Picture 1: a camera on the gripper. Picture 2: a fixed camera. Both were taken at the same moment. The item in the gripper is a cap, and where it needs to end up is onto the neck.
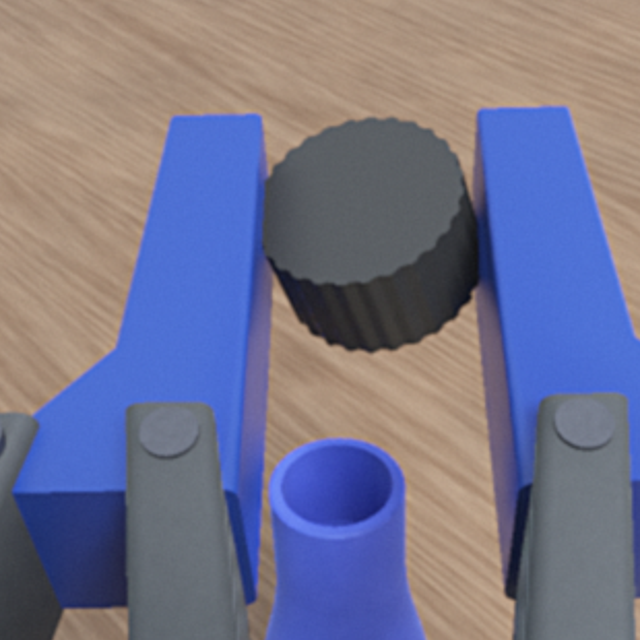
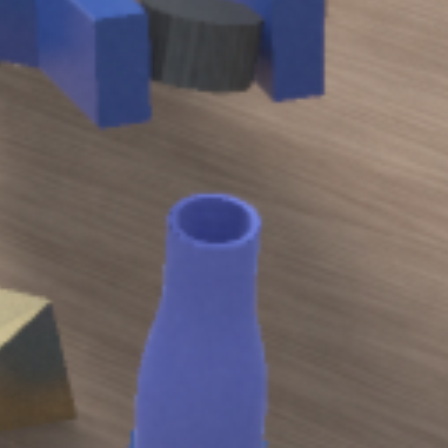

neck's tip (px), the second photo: (214, 220)
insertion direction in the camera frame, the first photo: [0.03, 0.83, 0.56]
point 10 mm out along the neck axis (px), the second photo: (217, 174)
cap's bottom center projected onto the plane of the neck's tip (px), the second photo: (180, 224)
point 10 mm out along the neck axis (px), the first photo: (333, 422)
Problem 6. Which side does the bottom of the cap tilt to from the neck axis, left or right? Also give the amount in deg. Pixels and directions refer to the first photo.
right, 13°
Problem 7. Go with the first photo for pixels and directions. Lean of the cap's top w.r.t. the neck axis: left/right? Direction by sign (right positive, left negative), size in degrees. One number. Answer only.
-13
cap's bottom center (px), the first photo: (384, 267)
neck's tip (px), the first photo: (337, 484)
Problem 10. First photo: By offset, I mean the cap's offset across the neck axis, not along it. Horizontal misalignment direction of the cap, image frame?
right
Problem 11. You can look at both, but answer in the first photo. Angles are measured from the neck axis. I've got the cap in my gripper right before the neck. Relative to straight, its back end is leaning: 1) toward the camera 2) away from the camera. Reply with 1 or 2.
1
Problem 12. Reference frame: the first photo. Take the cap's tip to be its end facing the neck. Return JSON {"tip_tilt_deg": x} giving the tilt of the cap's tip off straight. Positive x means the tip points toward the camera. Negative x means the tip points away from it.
{"tip_tilt_deg": -16}
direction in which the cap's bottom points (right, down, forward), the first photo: [0.25, 0.61, 0.75]
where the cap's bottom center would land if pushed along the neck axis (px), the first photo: (388, 484)
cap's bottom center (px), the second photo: (190, 74)
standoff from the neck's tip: 31.8 mm
